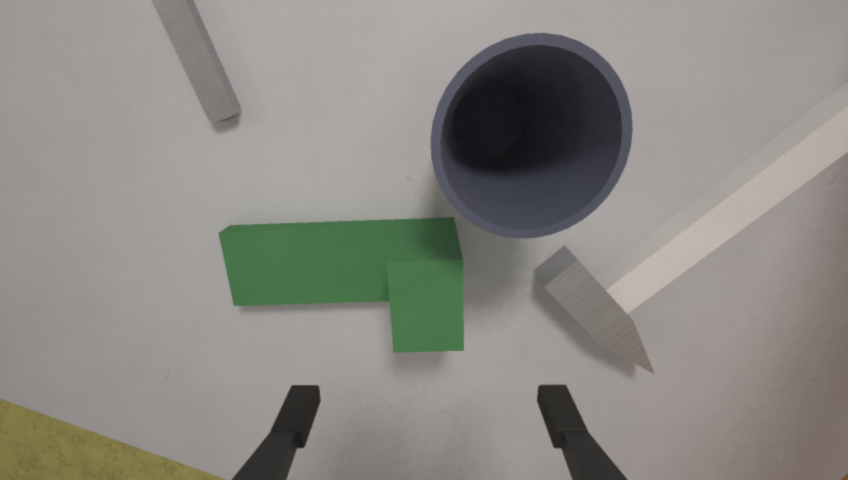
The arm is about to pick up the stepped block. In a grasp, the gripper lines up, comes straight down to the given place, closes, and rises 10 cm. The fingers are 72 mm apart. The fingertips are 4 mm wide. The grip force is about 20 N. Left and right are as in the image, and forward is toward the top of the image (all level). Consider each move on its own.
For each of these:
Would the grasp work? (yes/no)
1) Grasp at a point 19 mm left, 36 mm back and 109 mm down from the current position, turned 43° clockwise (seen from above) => no
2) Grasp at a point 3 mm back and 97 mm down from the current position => yes
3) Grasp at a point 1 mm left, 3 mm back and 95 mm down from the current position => yes
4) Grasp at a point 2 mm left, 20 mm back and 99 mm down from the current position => yes
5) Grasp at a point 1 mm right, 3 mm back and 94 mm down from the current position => yes
